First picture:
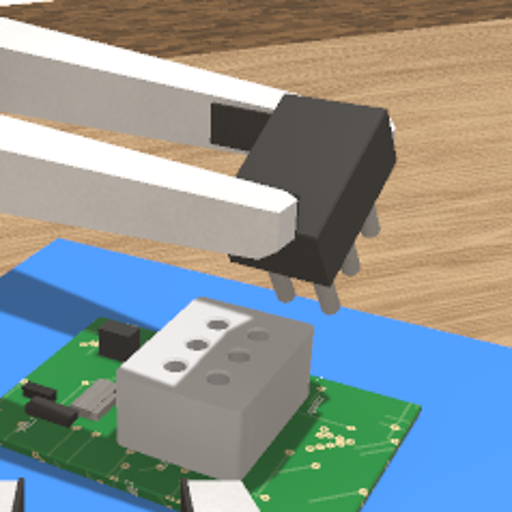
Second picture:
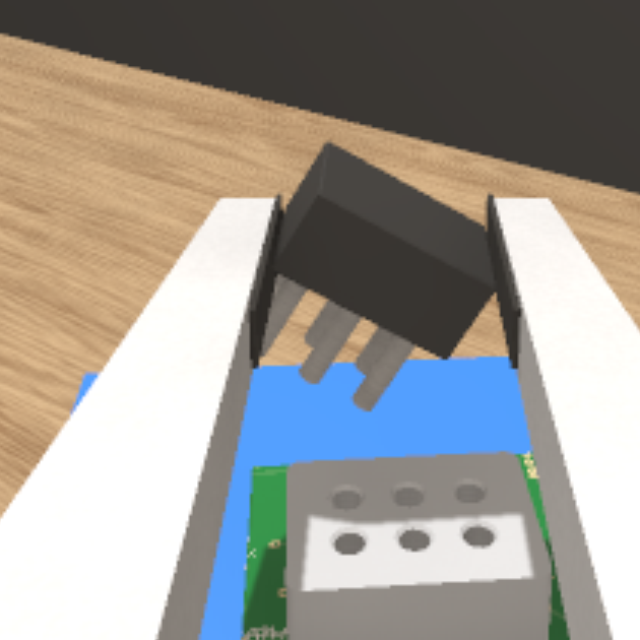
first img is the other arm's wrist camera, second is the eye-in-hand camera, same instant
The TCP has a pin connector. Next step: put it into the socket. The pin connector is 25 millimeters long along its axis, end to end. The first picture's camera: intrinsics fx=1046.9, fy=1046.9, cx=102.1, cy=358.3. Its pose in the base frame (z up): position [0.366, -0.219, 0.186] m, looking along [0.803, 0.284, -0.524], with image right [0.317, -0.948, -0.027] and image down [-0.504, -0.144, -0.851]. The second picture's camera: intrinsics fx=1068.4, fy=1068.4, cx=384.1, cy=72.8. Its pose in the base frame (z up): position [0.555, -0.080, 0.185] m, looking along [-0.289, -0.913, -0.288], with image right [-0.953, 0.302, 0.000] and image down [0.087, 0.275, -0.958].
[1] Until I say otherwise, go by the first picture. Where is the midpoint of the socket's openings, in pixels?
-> (217, 348)

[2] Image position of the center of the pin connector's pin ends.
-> (328, 262)

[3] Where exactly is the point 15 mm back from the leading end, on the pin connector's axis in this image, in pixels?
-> (312, 205)

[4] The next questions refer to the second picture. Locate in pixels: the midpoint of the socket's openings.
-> (411, 515)

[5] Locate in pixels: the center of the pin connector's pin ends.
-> (311, 358)

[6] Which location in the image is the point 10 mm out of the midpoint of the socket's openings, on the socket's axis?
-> (411, 447)

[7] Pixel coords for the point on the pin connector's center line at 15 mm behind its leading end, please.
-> (367, 272)

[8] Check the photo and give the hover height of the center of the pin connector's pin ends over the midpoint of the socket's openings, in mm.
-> 14

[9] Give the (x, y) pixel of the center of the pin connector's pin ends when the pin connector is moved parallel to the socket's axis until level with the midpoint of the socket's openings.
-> (313, 450)

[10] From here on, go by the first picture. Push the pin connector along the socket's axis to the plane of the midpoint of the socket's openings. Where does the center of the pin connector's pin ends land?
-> (321, 337)

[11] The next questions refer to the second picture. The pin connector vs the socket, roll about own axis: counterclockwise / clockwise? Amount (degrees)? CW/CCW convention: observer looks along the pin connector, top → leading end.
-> 4 degrees clockwise

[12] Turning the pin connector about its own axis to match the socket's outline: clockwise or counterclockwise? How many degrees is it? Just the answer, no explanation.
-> 4 degrees counterclockwise

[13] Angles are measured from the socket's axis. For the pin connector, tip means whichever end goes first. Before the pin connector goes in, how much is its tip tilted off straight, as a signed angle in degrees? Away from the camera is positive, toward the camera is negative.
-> +3°

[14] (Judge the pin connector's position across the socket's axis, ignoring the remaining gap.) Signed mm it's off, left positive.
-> 13 mm

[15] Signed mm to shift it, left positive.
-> -13 mm

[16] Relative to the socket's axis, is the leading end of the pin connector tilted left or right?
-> Left

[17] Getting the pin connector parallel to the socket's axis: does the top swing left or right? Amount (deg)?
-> 30 degrees left

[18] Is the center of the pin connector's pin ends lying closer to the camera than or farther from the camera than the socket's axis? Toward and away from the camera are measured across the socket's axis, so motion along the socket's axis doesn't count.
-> Farther

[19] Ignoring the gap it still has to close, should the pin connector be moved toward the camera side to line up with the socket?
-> Yes
